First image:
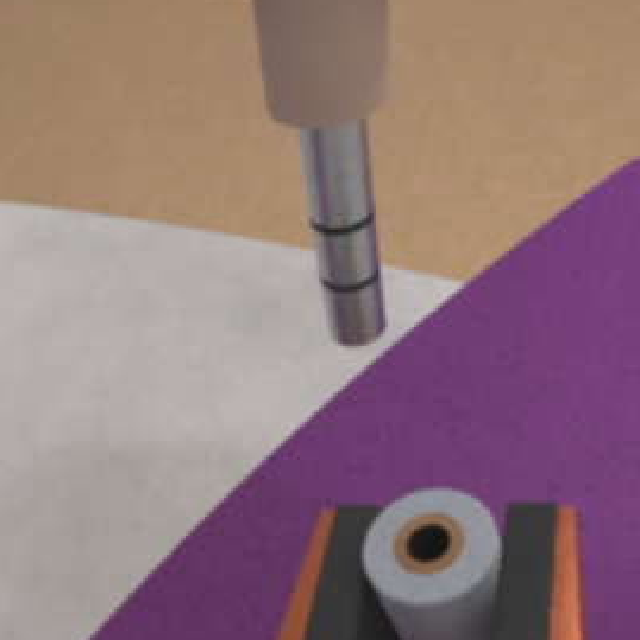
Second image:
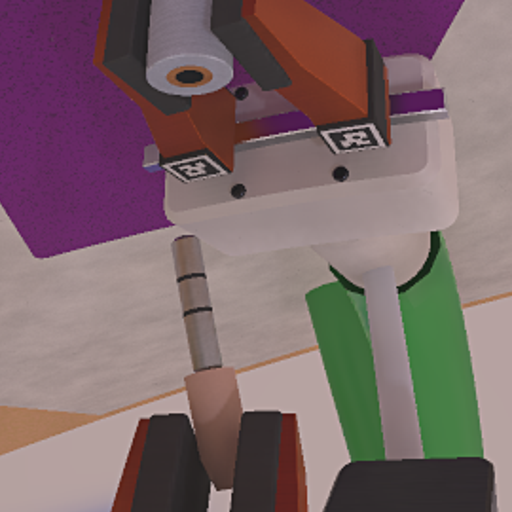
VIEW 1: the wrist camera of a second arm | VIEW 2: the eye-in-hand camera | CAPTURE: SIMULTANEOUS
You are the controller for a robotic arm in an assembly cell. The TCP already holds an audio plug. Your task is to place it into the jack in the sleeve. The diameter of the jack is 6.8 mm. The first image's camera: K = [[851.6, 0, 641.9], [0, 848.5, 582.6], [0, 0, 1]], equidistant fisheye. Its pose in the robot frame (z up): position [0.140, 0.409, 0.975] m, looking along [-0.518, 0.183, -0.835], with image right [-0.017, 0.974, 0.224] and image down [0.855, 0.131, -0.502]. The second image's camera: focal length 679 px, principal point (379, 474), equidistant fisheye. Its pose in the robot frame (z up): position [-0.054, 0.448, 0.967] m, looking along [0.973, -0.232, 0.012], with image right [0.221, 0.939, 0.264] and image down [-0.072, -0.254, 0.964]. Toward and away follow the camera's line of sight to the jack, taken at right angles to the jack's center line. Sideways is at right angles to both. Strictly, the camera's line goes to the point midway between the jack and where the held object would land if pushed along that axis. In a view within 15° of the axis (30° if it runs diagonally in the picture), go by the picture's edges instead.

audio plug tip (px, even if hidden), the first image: (358, 332)
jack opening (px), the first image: (428, 543)
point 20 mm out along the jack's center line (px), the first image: (396, 458)
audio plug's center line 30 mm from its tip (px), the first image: (329, 96)
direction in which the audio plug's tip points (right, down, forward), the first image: [-0.15, 0.46, 0.87]
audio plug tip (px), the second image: (184, 238)
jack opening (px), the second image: (189, 76)
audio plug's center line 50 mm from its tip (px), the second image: (228, 466)
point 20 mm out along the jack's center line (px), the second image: (187, 152)
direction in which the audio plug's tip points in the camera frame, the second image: [-0.20, -0.98, -0.08]
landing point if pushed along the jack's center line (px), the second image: (187, 74)
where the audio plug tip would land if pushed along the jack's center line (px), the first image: (430, 534)

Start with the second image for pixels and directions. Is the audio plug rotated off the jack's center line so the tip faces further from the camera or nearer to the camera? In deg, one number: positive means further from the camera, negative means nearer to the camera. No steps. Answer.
+2

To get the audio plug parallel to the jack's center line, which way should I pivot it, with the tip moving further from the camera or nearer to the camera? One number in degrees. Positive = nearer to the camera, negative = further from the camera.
+2

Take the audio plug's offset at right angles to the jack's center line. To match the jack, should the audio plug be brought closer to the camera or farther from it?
Farther

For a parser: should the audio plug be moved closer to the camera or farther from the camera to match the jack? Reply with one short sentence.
It should be moved farther from the camera.

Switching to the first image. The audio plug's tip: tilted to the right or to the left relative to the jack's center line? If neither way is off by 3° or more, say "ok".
left

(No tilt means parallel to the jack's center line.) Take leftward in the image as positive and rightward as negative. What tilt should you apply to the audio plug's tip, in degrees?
-7°
